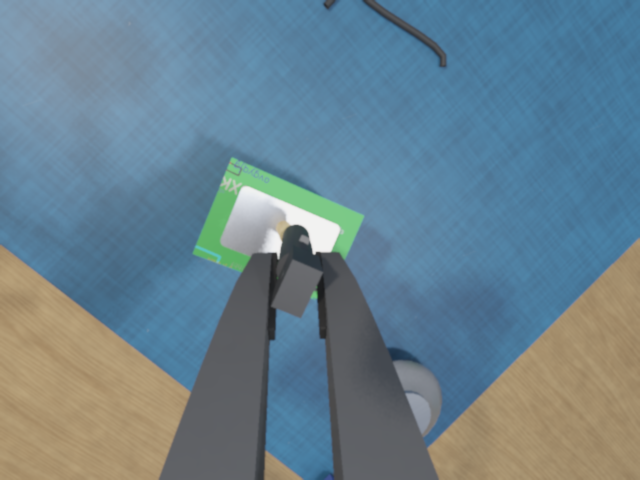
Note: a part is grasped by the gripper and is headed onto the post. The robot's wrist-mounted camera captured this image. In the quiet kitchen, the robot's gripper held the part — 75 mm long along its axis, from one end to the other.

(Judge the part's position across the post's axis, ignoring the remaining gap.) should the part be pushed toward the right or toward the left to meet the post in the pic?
toward the left
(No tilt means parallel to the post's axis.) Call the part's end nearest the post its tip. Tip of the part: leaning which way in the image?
Right
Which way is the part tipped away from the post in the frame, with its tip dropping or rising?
rising
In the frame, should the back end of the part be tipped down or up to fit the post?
up
